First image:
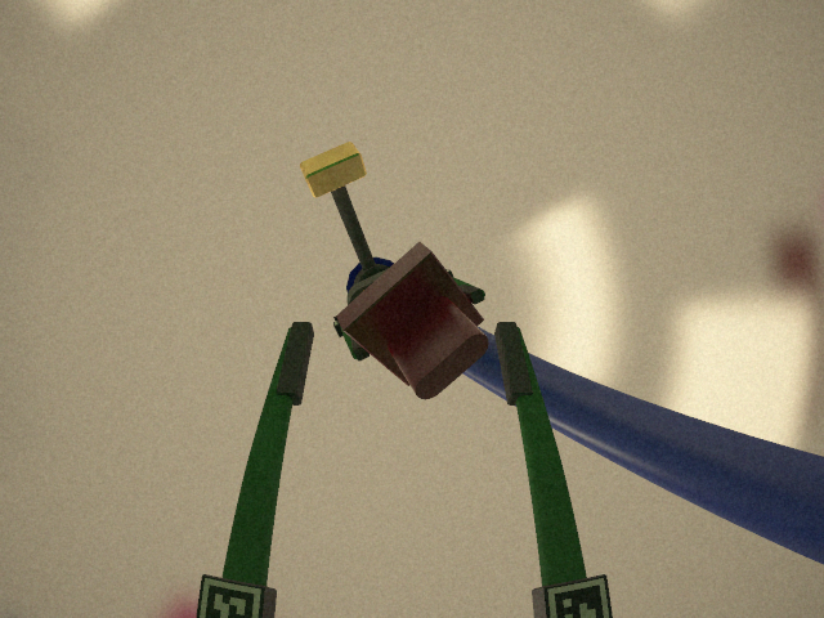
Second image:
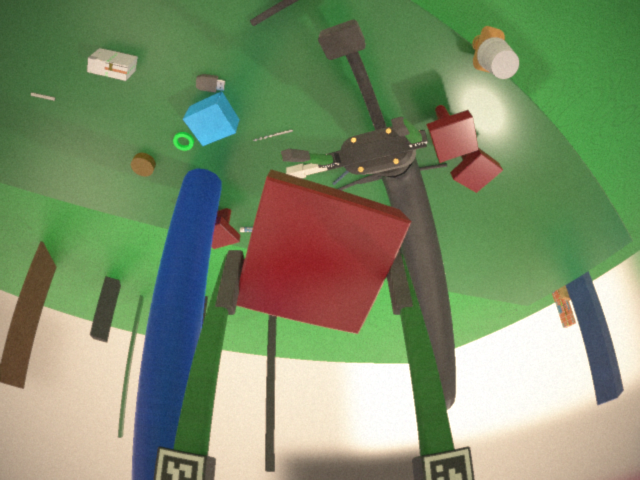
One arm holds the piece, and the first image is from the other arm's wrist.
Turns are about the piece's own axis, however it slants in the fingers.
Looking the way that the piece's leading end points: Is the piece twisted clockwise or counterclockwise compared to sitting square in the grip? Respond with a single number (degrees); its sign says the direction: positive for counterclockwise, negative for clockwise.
-18
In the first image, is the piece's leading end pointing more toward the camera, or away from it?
Toward
